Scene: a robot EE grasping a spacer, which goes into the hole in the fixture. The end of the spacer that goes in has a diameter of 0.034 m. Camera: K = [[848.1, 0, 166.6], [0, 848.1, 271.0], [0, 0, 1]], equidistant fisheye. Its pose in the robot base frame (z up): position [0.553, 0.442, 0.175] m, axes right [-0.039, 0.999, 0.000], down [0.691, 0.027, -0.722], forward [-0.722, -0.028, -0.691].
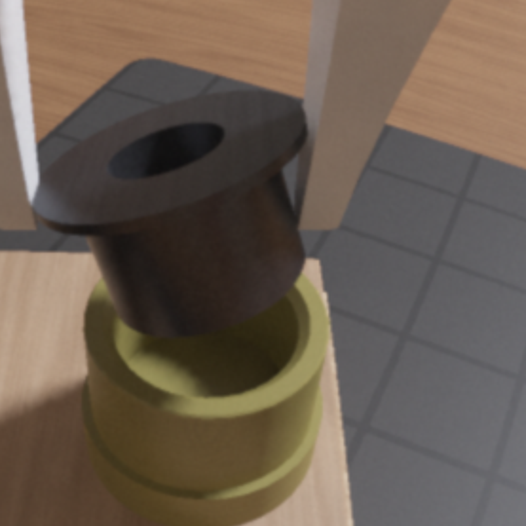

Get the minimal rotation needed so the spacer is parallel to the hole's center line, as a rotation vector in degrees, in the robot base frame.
[-18, 13, 0]
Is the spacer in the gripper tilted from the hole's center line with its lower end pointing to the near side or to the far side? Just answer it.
Near side
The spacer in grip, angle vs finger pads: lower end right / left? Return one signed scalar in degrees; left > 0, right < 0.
-18
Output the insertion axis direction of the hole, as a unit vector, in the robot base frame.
[0.00, 0.00, -1.00]
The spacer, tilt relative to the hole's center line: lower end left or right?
Right
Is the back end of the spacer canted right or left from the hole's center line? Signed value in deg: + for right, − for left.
-19
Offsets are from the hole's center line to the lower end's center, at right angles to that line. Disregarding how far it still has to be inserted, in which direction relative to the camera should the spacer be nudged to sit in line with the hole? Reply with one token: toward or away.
away
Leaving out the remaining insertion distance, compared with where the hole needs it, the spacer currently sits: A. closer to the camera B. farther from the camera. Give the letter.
A
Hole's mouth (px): (206, 317)
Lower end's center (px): (209, 276)
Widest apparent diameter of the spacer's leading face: 197 px
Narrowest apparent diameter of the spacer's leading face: 97 px
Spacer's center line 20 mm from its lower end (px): (174, 174)
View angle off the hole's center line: 43 degrees
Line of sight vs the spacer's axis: 61 degrees
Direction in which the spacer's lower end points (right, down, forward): [0.30, 0.83, 0.47]
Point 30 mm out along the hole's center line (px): (212, 192)
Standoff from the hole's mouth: 15.4 mm
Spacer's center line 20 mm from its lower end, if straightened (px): (213, 184)
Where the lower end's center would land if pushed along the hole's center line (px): (206, 336)
